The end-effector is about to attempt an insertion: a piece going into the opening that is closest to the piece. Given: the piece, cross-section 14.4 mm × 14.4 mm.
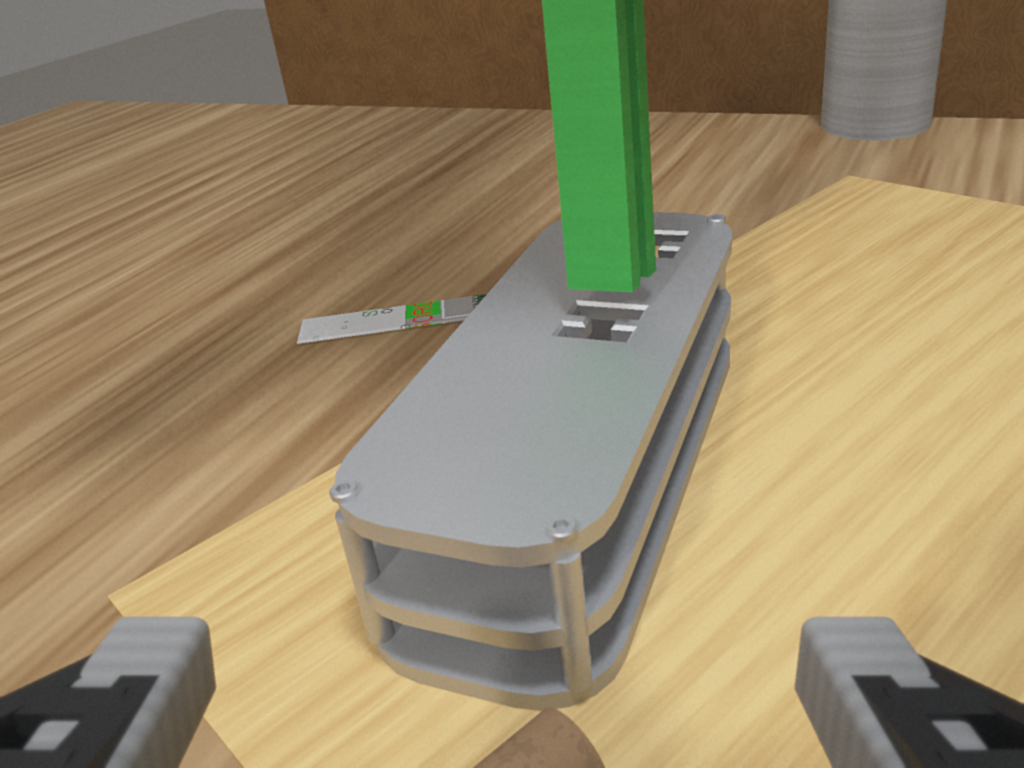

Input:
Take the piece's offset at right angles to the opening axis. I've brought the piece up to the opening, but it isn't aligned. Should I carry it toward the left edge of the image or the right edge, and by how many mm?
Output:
The left edge, 3.1 mm
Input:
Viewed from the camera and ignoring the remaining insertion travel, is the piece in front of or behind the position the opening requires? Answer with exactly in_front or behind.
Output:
behind
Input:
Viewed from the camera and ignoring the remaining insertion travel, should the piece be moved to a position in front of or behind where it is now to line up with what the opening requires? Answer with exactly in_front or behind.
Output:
in_front
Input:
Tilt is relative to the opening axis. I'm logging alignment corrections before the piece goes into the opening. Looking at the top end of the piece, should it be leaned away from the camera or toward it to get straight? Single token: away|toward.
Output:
toward
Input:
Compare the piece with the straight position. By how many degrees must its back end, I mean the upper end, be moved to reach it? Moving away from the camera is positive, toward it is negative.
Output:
-8°
